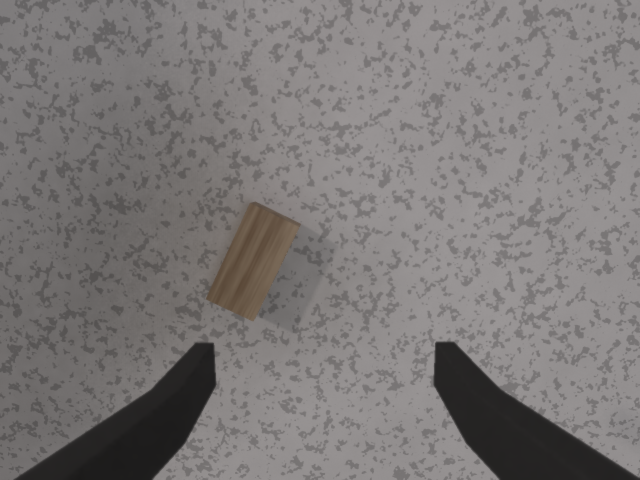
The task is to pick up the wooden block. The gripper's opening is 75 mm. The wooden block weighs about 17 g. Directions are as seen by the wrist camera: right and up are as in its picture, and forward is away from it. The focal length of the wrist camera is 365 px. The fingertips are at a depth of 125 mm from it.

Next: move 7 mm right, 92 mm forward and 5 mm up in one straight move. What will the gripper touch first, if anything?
The wooden block

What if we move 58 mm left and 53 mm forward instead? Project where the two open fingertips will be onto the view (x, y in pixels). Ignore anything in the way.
[128, 327] and [281, 327]

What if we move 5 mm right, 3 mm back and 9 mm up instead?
[228, 340] and [452, 339]

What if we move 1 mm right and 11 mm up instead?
[217, 333] and [436, 332]
